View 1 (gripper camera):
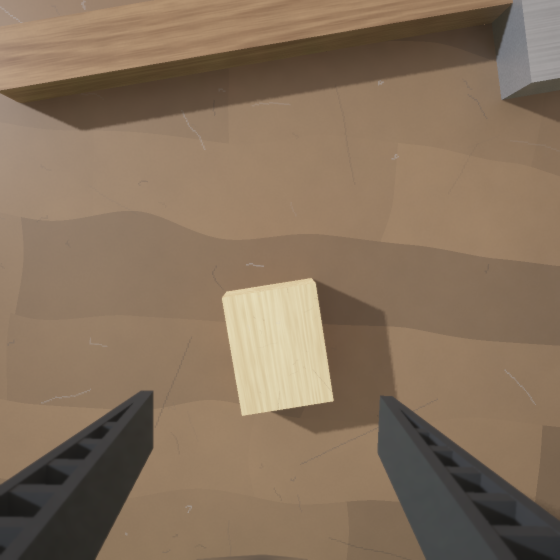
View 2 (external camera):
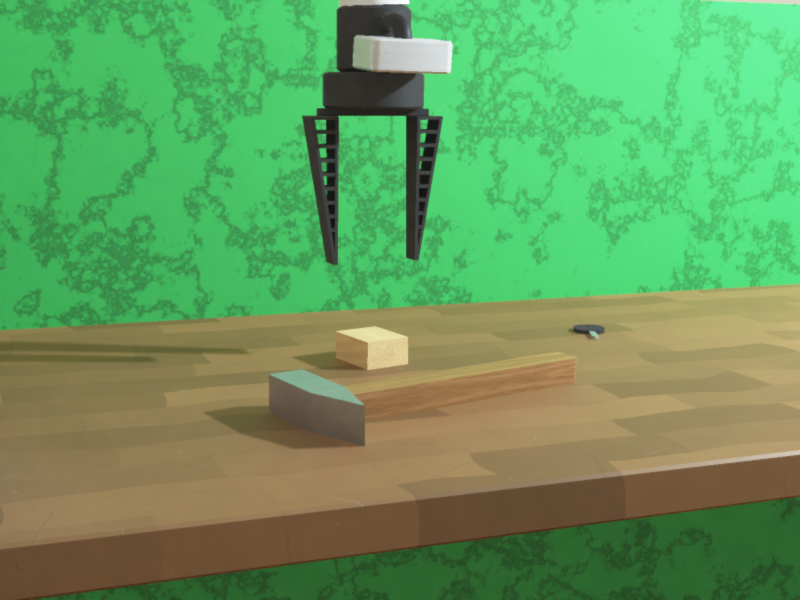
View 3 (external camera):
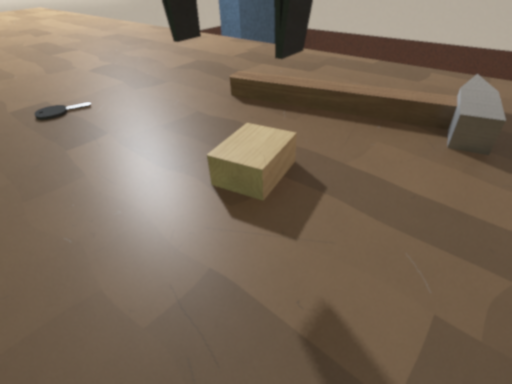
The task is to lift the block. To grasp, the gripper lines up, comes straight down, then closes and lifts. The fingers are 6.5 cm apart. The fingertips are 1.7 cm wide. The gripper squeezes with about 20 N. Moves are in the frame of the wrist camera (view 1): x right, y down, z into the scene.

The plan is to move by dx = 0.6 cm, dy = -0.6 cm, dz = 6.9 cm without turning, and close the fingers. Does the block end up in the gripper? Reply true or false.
true
